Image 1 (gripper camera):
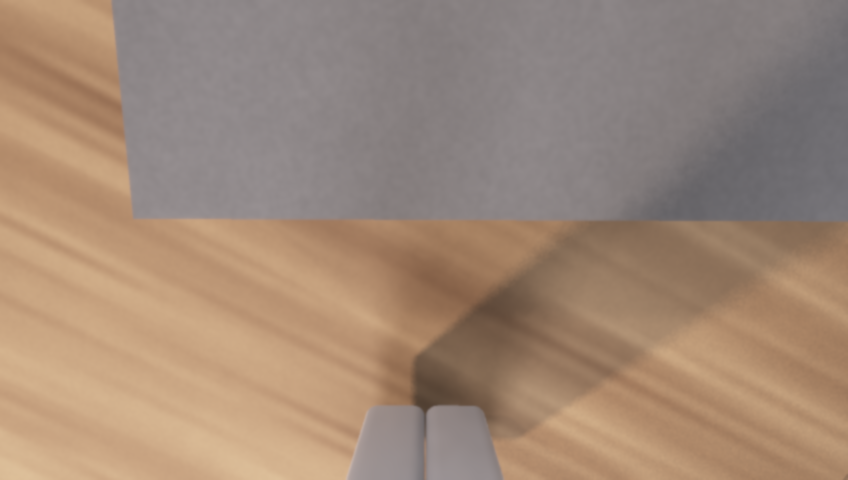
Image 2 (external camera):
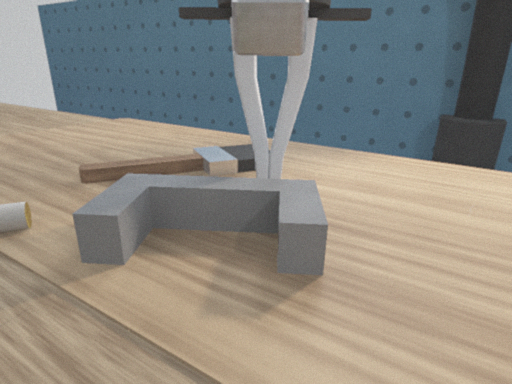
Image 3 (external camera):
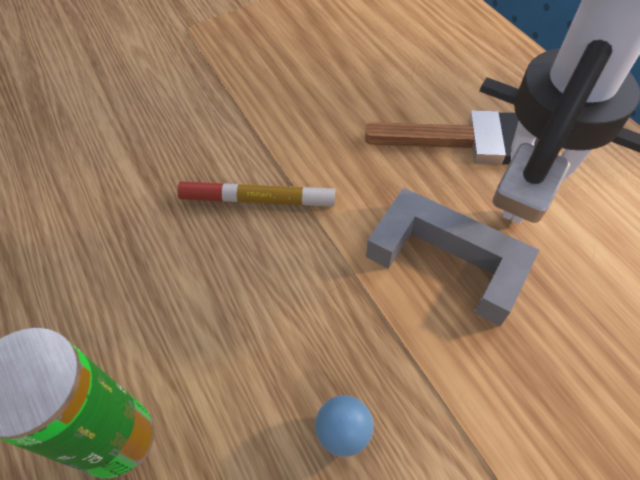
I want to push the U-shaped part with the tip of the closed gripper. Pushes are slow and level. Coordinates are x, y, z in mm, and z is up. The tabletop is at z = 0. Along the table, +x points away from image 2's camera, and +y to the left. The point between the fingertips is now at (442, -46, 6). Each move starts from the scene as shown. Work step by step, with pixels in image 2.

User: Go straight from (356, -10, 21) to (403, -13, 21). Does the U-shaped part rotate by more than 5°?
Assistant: Center of mass: (213, 211)
Path: (203, 219) to (219, 187)
The line of the push goes through the center of mass.
That leaves almost no lever to turn it.
Answer: No.

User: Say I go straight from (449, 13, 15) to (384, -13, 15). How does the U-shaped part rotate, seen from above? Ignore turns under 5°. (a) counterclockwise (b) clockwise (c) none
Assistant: Center of mass: (213, 211)
Path: (191, 172) to (216, 207)
Looking along the push, its line passes 2 mm left of the center of mass.
That leaves almost no lever to turn it.
Answer: c

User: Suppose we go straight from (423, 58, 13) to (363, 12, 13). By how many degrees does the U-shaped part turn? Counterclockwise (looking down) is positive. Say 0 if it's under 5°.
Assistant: Center of mass: (213, 211)
Path: (119, 186) to (164, 226)
Looking along the push, its line passes 31 mm right of the center of mass.
Pushing on the right turns it counterclockwise.
Answer: 39
